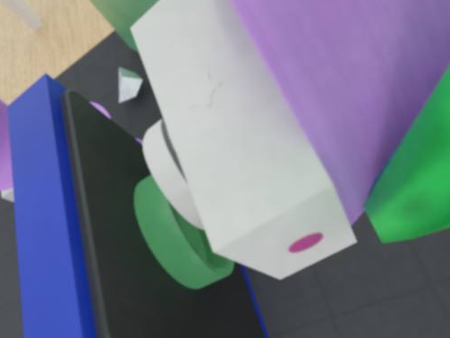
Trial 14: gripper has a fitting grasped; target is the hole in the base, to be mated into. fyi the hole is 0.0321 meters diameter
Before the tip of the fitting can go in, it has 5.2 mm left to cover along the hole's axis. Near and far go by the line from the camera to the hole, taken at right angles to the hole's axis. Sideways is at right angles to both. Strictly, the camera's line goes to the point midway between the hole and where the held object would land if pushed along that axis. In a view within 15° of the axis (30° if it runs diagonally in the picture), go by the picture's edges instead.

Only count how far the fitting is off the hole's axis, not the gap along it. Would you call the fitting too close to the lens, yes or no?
Yes
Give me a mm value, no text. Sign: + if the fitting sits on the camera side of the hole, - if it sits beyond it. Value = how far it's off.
15.2
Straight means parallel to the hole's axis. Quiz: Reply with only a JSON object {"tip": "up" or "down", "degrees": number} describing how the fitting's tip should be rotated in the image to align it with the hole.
{"tip": "up", "degrees": 3}
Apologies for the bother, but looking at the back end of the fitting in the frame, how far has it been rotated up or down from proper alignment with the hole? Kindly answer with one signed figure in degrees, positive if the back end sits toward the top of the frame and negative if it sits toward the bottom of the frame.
+3°
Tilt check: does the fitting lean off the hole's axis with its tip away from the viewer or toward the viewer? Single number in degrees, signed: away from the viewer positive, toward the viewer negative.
0
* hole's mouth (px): [202, 219]
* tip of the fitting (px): [181, 183]
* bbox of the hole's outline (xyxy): [170, 172, 229, 266]
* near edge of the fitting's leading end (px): [161, 189]
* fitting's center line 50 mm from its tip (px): [376, 49]
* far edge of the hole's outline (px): [214, 210]
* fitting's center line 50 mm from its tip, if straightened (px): [382, 63]
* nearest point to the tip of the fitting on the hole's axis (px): [217, 211]
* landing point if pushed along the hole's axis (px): [165, 192]
